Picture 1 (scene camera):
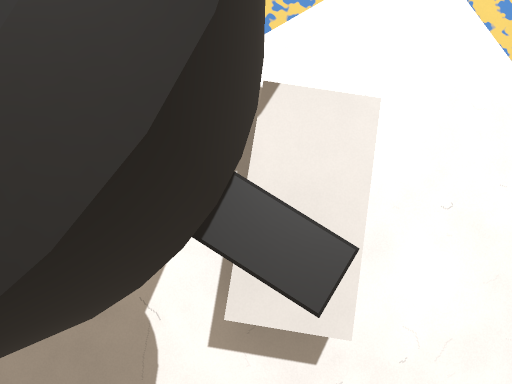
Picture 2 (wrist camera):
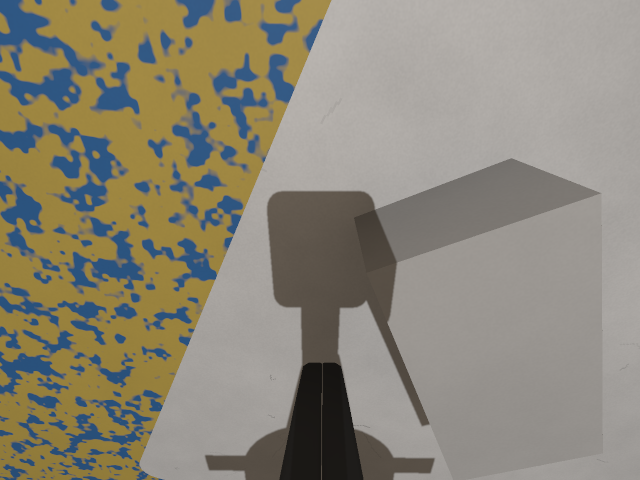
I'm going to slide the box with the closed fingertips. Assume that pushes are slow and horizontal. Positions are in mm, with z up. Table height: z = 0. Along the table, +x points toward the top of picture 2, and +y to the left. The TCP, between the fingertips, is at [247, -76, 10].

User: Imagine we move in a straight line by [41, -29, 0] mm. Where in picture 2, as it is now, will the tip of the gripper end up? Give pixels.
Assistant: [414, 279]

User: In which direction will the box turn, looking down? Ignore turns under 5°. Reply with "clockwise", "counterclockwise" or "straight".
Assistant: clockwise

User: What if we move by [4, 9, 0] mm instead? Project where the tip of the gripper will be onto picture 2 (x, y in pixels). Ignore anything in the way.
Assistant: [297, 359]

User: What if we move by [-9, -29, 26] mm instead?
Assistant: [415, 458]
